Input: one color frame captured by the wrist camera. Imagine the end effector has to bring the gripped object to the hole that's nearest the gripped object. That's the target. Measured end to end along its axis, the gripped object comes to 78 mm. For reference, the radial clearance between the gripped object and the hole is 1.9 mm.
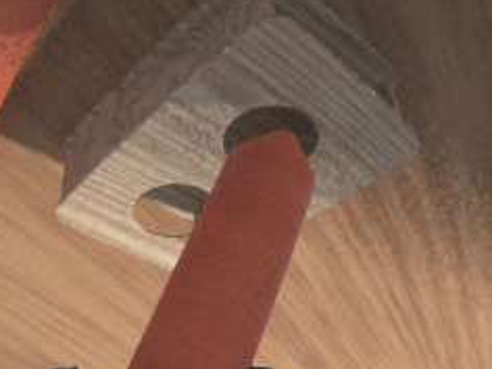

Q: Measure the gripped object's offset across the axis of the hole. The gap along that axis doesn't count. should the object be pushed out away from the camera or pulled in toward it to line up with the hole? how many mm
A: pushed out away from the camera, 9.3 mm
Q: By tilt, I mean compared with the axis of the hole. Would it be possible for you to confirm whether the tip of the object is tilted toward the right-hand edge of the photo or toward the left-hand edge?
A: It is tilted toward the right-hand edge.
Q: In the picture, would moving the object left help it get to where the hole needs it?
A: Yes
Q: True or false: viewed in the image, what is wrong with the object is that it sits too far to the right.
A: True
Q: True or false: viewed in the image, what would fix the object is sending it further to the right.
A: False
